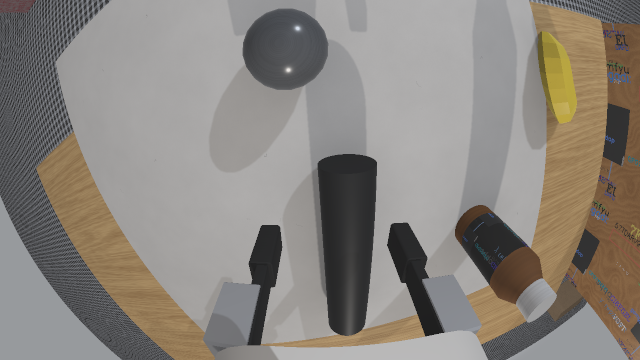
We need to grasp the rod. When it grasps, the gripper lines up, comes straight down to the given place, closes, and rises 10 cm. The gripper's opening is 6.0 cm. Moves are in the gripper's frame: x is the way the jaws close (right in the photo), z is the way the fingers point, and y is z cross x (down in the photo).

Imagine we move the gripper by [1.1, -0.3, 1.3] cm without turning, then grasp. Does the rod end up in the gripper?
No.

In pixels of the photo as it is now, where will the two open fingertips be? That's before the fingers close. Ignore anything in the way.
[302, 221] and [401, 218]

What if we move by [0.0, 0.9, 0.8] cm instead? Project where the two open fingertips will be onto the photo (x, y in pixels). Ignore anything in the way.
[284, 241] and [383, 239]

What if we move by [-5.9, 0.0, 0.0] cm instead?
[187, 232] and [283, 237]
